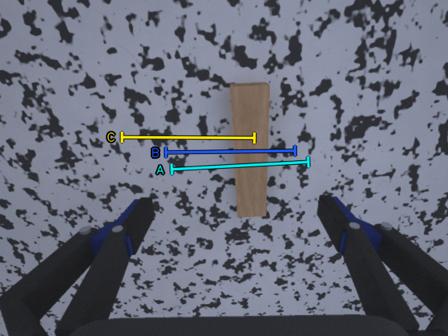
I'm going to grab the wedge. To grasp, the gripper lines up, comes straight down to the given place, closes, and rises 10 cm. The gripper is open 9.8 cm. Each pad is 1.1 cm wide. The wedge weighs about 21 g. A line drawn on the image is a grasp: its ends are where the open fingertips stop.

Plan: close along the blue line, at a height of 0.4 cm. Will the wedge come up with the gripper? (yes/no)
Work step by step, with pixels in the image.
Open fingertips: [165, 152] and [295, 150]
Way in: clear.
The fingers overlap it by 1.1 cm from their tips.
Width at the pads: 2.5 cm
Once gripped, the pads press on it about 5° from head-on.
Weight: about 21 g
Center of mass: [250, 142], 0.8 cm horizontally from the middle of where it's gripped
The pads can hold that.
Answer: yes
